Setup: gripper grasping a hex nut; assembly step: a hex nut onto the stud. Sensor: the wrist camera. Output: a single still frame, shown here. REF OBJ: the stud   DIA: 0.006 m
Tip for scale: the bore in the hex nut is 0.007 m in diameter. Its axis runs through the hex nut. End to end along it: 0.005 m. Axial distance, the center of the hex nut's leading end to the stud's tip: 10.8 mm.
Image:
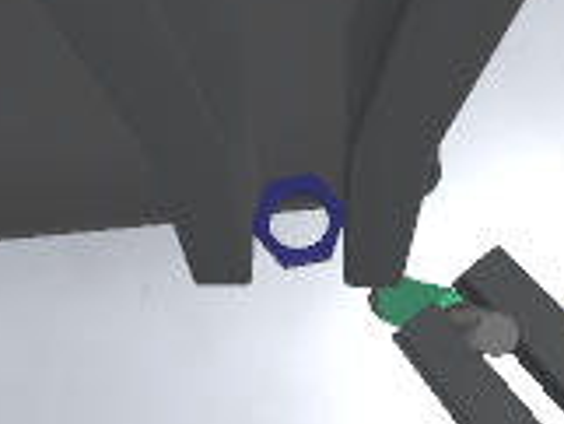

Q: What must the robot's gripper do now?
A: Tilt the hex nut's tail end 8° right and 11° down in the image, pivoting on its leading end. Shift the hex nut 26.6 mm right and 14.1 mm down in the image. Then push it straight on.

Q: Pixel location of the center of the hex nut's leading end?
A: (299, 225)

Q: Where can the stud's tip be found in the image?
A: (497, 335)

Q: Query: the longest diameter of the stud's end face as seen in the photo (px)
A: 45

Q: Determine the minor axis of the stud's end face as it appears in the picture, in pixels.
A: 43

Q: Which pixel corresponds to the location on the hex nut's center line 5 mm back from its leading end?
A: (298, 217)

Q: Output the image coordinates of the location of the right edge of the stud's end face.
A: (519, 334)

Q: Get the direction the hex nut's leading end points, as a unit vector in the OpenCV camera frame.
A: [0.00, 0.17, 0.98]

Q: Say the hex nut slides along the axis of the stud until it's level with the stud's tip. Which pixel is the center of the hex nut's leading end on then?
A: (290, 225)

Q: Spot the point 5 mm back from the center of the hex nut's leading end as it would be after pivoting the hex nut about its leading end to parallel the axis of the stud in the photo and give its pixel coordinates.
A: (304, 226)

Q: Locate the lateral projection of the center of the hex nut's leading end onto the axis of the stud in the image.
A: (519, 343)

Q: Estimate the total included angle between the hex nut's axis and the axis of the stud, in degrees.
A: 13
